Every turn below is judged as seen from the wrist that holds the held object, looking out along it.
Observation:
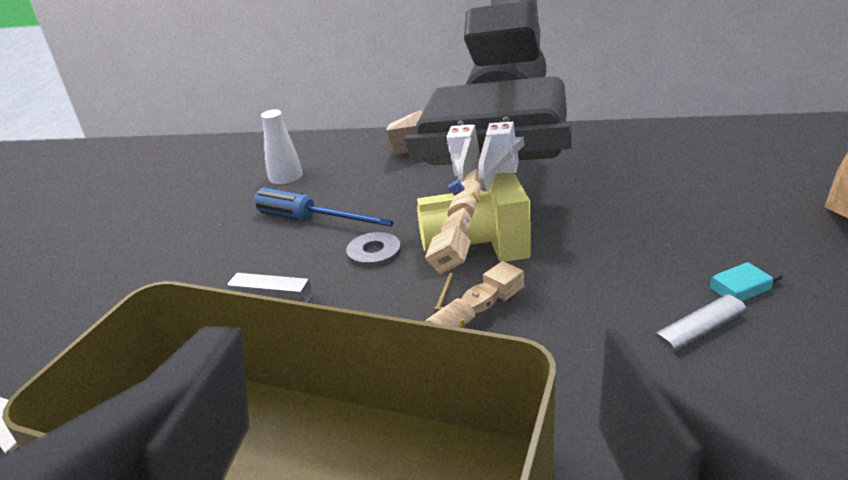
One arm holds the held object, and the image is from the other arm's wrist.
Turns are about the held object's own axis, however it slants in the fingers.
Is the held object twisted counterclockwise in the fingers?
no
